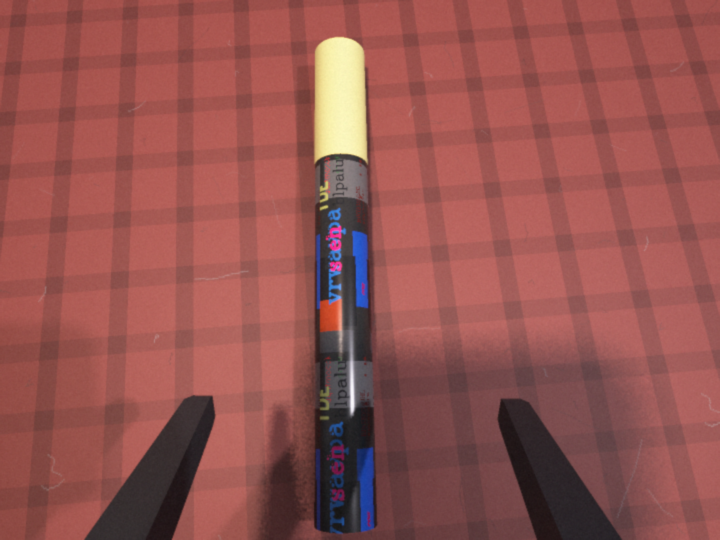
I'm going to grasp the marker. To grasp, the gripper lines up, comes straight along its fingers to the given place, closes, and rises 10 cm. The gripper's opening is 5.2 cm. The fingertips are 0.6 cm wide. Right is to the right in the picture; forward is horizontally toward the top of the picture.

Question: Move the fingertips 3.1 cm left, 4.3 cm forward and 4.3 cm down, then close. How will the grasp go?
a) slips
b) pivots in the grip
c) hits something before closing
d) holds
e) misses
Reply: c

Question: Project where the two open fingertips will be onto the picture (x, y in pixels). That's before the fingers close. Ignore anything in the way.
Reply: (161, 249) and (340, 251)

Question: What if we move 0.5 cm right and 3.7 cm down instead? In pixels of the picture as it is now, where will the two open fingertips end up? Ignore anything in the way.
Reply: (274, 404) and (478, 406)

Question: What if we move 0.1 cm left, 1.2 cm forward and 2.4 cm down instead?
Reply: (241, 350) and (461, 353)

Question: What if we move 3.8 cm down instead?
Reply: (255, 404) and (458, 406)
